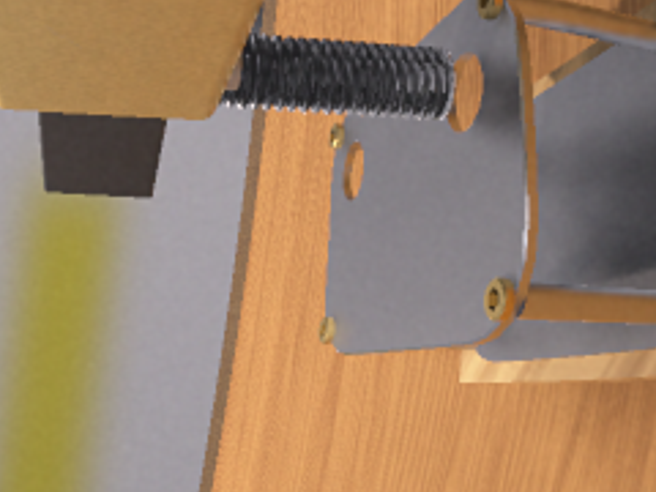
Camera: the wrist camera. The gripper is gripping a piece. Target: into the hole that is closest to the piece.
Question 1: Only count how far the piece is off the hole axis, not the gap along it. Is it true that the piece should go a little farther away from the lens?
No
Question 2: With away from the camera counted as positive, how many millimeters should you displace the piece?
-2.6 mm
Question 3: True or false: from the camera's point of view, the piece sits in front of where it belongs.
False
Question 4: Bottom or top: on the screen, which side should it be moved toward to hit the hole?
bottom
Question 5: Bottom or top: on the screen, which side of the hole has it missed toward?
top
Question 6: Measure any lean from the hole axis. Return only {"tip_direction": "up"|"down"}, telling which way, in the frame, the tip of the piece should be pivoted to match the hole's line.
{"tip_direction": "down"}
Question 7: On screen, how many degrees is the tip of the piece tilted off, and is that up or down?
4°, up
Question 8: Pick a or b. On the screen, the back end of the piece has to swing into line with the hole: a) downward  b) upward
b
